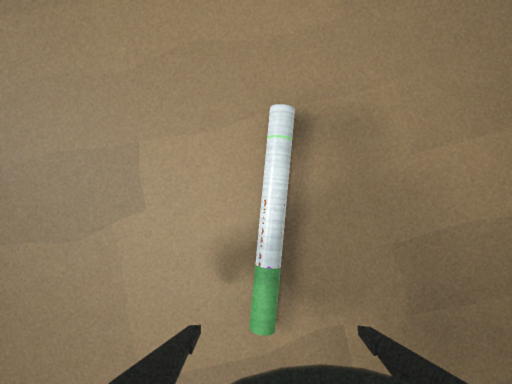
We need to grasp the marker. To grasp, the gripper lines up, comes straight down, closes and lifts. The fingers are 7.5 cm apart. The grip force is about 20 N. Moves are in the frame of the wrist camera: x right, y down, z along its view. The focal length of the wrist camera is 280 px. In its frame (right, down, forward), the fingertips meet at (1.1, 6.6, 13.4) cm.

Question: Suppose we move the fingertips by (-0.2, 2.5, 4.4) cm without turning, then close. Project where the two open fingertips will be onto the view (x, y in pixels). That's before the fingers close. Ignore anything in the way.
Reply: (211, 334) and (330, 335)

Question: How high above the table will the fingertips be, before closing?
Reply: 0.5 cm

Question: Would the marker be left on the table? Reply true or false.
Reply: true
